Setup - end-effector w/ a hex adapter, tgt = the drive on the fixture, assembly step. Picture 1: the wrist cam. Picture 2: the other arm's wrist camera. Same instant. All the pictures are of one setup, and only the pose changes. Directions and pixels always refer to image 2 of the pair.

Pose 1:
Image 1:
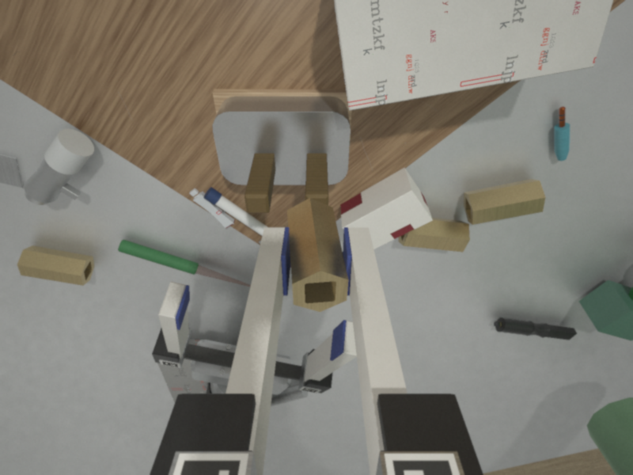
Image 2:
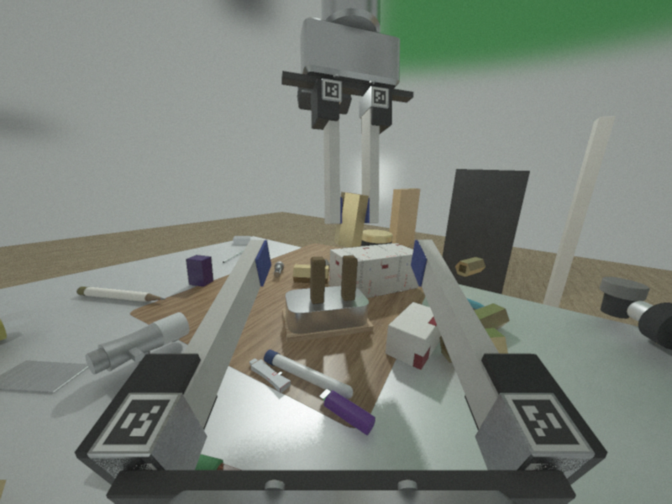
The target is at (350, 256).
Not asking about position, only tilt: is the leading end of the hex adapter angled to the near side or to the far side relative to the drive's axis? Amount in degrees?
near side, 2°
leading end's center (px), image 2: (347, 244)
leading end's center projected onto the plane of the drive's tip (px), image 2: (346, 256)
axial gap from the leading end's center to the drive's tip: 12.5 mm

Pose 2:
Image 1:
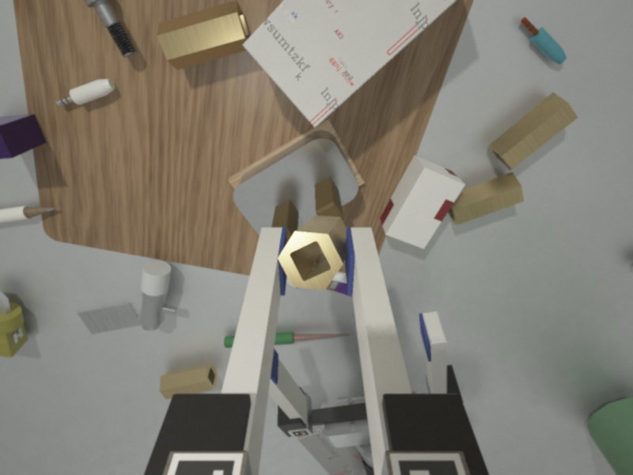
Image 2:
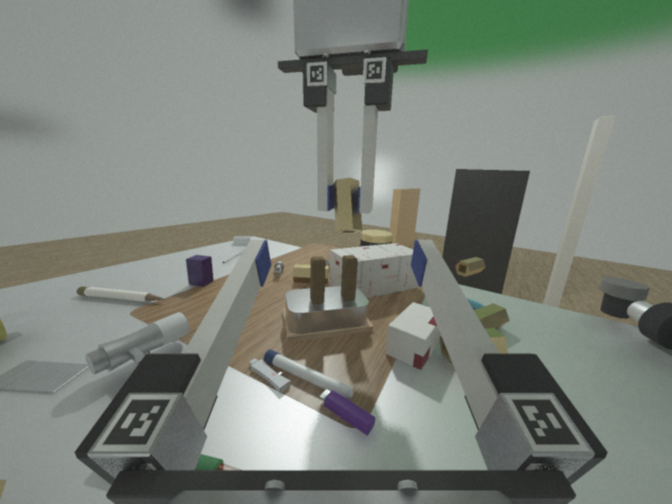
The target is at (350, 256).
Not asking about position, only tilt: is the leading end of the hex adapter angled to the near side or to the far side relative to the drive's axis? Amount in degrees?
near side, 20°
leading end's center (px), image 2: (348, 231)
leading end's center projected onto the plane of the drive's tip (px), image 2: (347, 256)
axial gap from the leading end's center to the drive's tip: 25.3 mm

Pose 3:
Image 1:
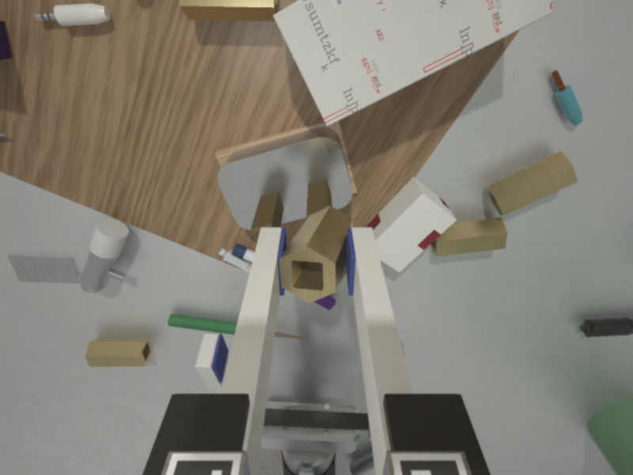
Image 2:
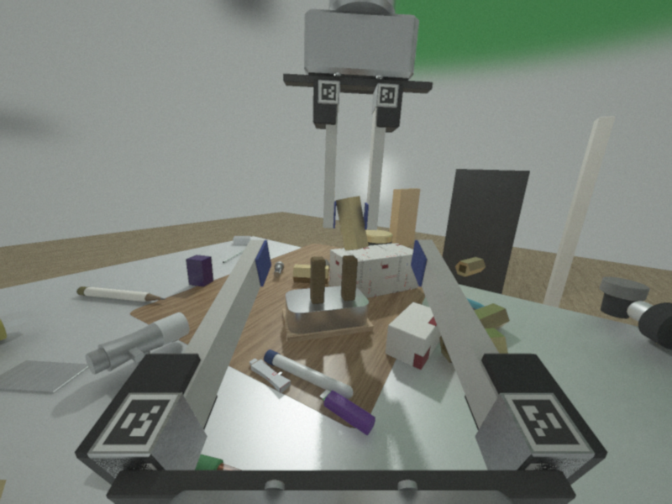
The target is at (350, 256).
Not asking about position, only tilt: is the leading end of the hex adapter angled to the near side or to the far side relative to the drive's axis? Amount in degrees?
near side, 6°
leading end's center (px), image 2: (356, 247)
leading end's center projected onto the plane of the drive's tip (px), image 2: (355, 256)
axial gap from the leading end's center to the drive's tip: 8.9 mm

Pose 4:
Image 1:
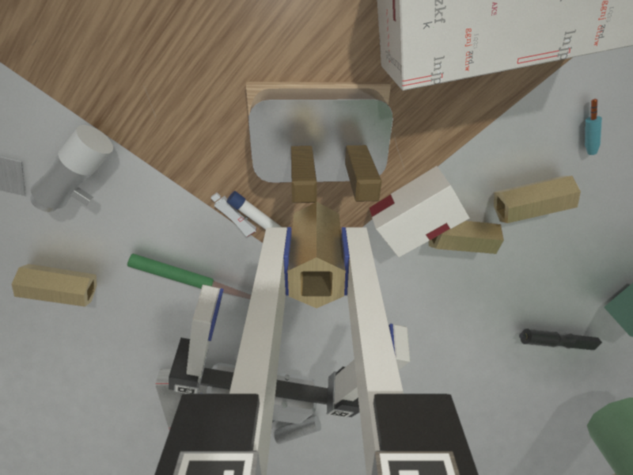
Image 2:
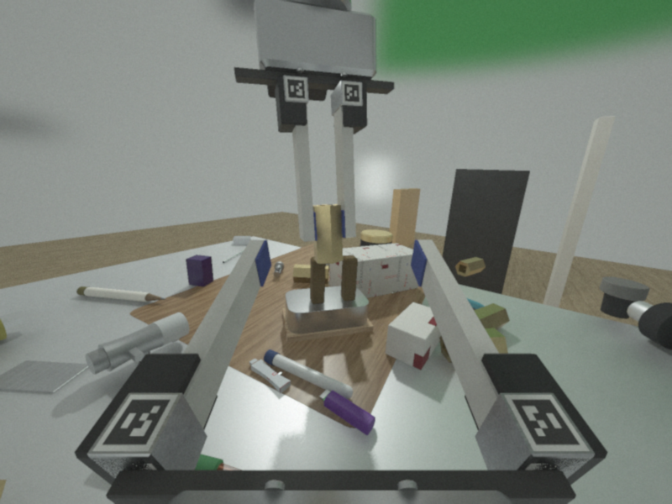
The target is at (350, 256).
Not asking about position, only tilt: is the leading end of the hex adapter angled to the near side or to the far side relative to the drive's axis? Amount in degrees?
near side, 4°
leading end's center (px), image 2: (328, 260)
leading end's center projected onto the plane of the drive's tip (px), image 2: (328, 263)
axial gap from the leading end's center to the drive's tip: 3.1 mm

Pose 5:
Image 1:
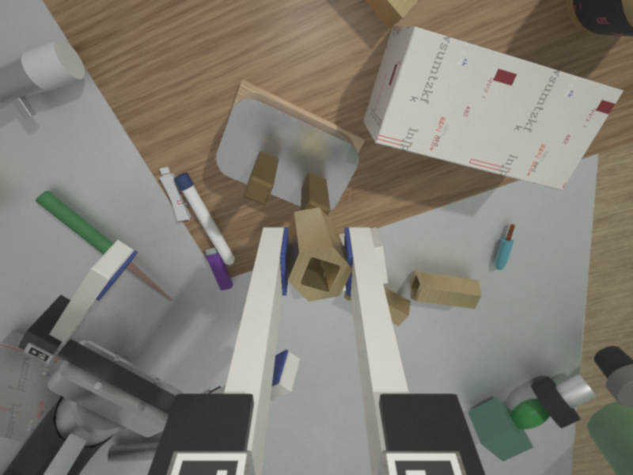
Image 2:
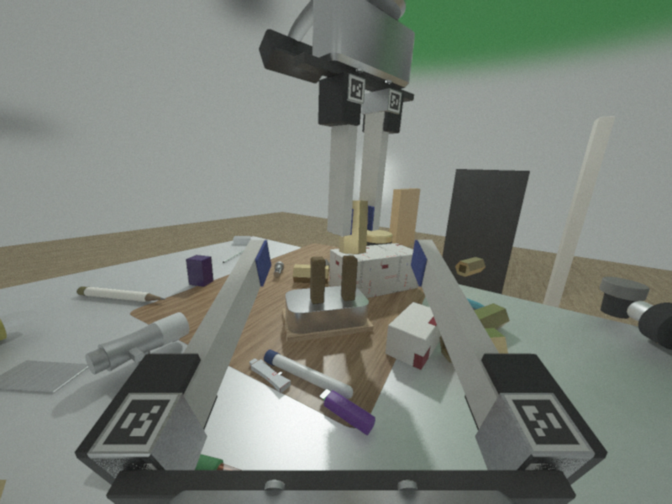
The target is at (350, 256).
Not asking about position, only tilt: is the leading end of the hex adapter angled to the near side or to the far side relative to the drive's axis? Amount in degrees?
near side, 8°
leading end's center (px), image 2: (352, 252)
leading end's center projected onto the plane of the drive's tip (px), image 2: (352, 258)
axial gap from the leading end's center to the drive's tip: 6.2 mm
